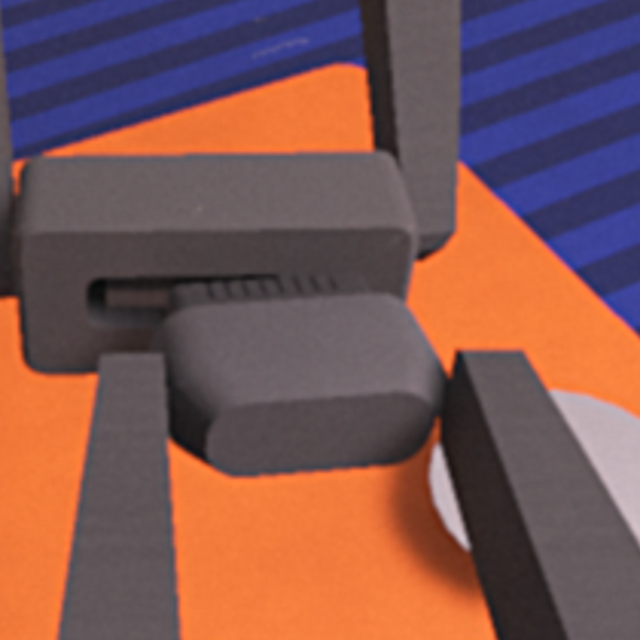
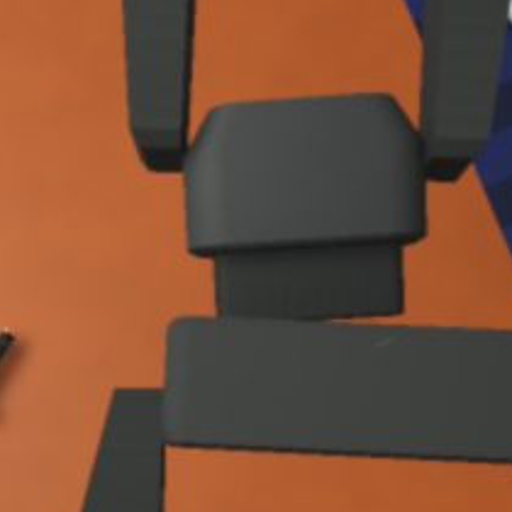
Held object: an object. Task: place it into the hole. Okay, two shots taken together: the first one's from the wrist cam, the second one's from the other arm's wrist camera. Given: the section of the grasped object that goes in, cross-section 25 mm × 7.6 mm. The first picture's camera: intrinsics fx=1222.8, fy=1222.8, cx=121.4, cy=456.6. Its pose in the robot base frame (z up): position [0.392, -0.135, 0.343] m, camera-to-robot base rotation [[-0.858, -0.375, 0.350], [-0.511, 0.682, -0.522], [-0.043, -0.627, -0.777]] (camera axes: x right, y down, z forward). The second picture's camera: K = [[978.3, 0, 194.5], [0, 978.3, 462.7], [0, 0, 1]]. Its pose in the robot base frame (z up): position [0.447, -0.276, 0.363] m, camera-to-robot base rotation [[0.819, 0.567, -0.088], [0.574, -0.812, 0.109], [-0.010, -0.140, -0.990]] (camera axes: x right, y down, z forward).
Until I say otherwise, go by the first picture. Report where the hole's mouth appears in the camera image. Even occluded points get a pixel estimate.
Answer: (186,301)
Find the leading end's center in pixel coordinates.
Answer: (265,304)
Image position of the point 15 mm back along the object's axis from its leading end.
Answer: (292,370)
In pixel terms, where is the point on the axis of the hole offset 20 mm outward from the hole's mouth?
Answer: (195,407)
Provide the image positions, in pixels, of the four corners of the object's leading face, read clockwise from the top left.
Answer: (166,284), (367,270), (360,324), (166,338)
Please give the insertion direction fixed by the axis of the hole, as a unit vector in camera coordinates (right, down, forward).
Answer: [-0.01, -0.69, 0.72]
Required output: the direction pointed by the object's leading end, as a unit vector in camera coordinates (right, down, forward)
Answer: [-0.12, -0.60, 0.79]
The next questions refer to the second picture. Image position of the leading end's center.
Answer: (309,320)
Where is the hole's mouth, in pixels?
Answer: (381,336)
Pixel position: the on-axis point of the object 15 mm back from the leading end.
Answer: (304,206)
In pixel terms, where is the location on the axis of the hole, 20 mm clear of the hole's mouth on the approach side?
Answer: (388,189)
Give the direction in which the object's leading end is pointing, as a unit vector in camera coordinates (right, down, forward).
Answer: [0.06, 0.99, 0.10]
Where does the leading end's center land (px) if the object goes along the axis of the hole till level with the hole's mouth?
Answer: (308,332)
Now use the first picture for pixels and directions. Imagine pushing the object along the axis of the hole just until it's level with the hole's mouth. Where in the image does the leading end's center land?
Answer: (264,296)
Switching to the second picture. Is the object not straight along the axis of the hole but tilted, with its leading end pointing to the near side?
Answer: No
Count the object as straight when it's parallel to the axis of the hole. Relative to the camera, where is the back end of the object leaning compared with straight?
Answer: Toward the camera
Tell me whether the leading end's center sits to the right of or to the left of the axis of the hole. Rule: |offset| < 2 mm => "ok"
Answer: Left
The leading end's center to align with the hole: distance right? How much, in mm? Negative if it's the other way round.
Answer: 9.7
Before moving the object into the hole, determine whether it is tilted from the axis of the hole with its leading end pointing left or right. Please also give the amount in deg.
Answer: 5 degrees right
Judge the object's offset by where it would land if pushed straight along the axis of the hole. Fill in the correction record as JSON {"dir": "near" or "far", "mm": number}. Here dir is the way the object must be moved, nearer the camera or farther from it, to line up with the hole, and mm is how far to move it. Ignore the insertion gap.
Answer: {"dir": "far", "mm": 1.5}
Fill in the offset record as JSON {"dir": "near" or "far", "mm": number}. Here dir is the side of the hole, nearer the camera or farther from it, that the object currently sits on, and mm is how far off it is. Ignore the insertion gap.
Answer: {"dir": "near", "mm": 1.5}
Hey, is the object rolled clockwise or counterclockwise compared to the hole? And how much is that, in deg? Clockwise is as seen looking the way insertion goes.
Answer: 0 degrees
